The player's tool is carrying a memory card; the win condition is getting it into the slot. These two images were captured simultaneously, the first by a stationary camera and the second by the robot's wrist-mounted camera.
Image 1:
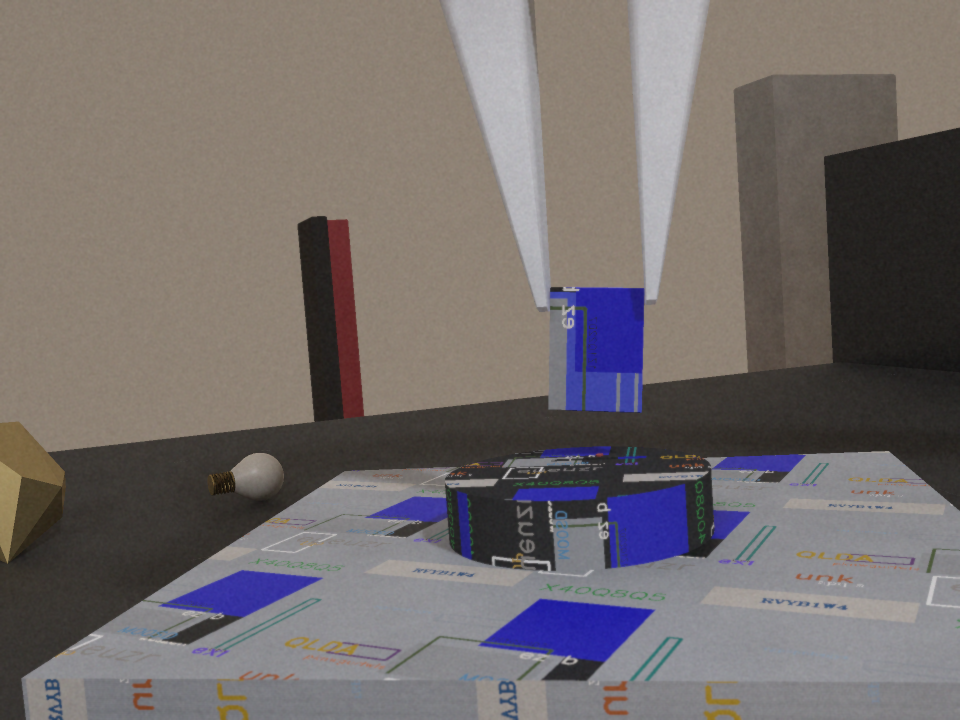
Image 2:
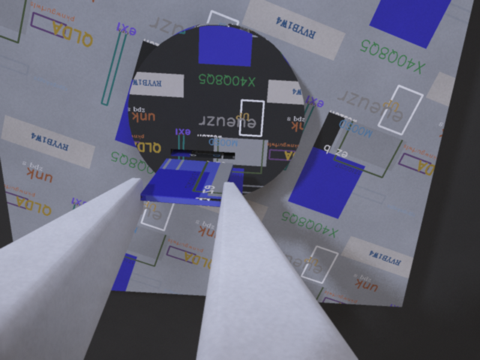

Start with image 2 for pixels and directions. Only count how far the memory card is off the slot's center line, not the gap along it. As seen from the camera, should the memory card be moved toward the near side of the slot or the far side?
far

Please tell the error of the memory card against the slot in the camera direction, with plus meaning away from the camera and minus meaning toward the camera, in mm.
-0.9 mm

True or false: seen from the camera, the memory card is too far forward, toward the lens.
True

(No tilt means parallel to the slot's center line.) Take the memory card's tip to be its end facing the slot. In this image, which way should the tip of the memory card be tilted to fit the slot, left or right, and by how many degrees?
Left, 5 degrees

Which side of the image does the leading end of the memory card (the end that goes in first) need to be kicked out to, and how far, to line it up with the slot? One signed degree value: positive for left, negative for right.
5°

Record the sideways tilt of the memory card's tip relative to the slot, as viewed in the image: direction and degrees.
Right, 5°
